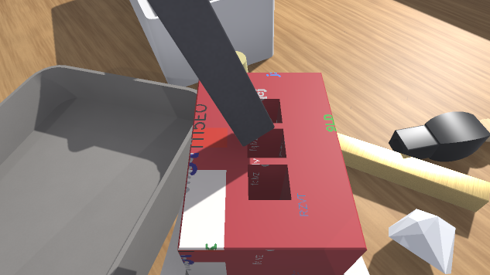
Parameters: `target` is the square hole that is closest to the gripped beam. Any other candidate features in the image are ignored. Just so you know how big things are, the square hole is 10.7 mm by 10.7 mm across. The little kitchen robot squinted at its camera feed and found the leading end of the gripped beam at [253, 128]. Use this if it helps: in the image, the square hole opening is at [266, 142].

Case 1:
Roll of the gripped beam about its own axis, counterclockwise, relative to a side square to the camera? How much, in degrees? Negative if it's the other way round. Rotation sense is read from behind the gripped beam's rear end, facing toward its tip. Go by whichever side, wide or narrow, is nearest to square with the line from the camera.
2
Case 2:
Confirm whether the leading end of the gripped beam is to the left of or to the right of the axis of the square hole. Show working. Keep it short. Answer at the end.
Tip at [253, 128], square hole at [266, 142]
Gap along the axis ≈ 4.1 mm
Pushed straight in, it lands at [252, 137]
Its miss has a component of 13.8 px left
Scale that way ≈ 3.52 px/mm
Offset = 13.8 / 3.52 = 3.9 mm
Answer: Left
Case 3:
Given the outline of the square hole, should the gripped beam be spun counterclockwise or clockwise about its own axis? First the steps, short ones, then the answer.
Across its tip, its midline runs from [237, 137] to [268, 118]
Matched to the square hole, that would run from [236, 133] to [269, 122]
So it's rolled about 21° counterclockwise
Answer: Clockwise
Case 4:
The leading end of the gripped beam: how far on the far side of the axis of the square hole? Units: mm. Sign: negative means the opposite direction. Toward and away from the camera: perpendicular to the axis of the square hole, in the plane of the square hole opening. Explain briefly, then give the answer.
Tip at [253, 128], square hole at [266, 142]
Gap along the axis ≈ 4.1 mm
Pushed straight in, it lands at [252, 137]
Its miss has a component of 4.1 px to the far side
Scale that way ≈ 2.7 px/mm
Offset = 4.1 / 2.7 = 1.5 mm
Answer: 1.5
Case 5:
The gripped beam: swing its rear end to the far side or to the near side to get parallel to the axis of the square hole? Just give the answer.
Near side
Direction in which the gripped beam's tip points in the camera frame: [0.44, 0.65, 0.62]
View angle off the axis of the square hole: 39 deg
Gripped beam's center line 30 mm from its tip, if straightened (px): [258, 26]
